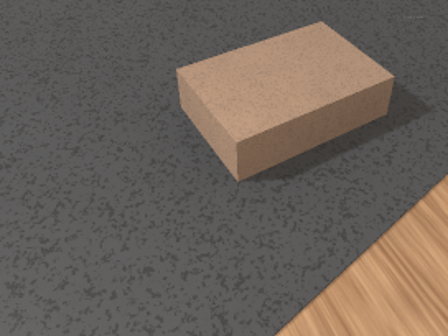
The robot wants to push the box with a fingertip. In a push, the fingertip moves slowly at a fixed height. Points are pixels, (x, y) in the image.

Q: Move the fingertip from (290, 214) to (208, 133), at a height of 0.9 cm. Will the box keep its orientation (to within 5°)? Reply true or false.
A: false
